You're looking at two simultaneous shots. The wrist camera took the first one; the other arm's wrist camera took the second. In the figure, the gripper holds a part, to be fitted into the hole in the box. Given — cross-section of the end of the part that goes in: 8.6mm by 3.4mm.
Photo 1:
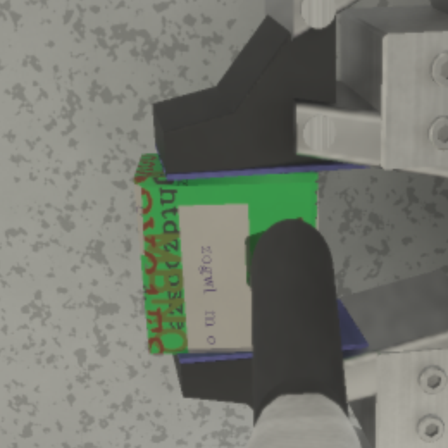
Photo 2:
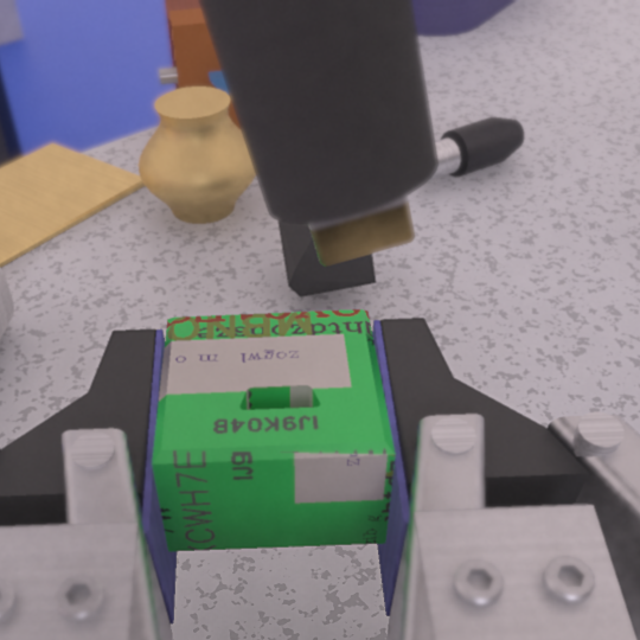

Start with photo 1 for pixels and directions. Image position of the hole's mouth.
(259, 261)
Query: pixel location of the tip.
(290, 247)
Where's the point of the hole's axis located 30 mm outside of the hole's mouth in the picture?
(260, 334)
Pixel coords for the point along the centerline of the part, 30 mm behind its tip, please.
(299, 396)
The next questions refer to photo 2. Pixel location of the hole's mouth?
(279, 397)
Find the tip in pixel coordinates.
(365, 244)
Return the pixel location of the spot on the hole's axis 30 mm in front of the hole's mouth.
(271, 138)
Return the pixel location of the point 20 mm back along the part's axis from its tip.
(310, 18)
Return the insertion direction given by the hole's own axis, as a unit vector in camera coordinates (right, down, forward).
[0.04, 0.72, 0.69]
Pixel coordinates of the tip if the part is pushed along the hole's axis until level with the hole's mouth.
(355, 419)
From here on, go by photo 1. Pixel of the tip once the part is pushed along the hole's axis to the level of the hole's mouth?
(286, 203)
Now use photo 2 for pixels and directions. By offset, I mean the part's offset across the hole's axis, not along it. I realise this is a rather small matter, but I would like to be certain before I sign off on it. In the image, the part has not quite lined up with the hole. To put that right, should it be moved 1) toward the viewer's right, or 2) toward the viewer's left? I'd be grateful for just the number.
2
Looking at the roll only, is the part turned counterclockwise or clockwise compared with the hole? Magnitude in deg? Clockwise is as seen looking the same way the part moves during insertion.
counterclockwise, 2°
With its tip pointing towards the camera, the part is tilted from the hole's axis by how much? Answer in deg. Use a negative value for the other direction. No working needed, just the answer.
-1
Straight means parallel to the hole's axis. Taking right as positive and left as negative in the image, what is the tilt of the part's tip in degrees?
15°
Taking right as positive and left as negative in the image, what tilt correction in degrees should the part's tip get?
-15°
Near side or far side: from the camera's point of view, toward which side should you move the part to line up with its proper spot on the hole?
Far side
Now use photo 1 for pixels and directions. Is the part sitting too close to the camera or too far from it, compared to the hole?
Too close
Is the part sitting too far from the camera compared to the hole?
No
